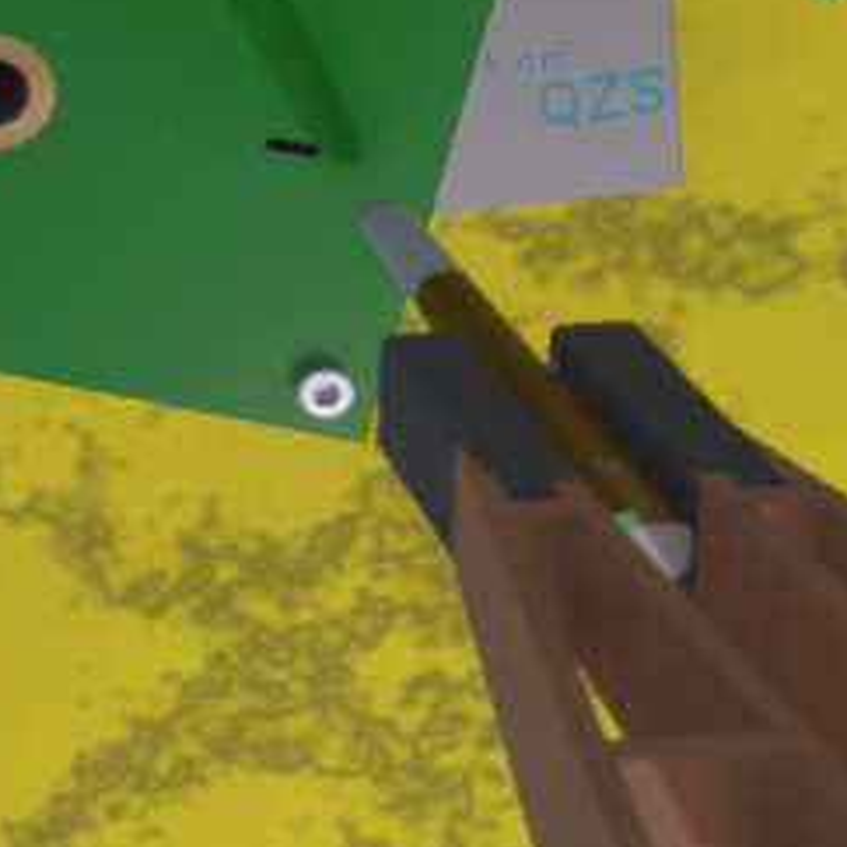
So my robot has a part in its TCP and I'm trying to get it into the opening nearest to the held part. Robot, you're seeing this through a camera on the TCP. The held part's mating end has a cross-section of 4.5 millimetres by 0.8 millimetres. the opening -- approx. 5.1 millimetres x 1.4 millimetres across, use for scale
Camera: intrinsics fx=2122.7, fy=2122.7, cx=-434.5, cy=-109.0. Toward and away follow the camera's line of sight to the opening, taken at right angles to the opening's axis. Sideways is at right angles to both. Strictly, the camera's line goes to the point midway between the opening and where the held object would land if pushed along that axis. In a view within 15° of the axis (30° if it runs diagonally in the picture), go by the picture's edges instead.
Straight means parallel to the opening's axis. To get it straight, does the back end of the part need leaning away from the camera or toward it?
Toward the camera
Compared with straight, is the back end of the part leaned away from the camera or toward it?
Away from the camera
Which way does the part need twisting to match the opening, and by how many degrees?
Clockwise, 13°
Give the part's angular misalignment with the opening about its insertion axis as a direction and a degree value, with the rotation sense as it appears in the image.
anticlockwise 13 deg
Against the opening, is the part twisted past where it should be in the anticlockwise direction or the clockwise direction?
anticlockwise
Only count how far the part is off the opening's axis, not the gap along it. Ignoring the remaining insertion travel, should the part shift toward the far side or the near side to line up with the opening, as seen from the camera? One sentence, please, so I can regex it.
It should shift toward the near side.
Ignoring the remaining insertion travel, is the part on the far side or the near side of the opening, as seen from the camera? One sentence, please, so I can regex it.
It is on the far side.
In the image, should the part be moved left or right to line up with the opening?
Left
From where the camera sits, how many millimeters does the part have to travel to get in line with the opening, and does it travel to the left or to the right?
4 mm, to the left
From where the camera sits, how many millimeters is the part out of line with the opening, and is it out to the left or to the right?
4 mm, to the right
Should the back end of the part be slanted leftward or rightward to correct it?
It should be slanted leftward.
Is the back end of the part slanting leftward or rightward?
It slants rightward.
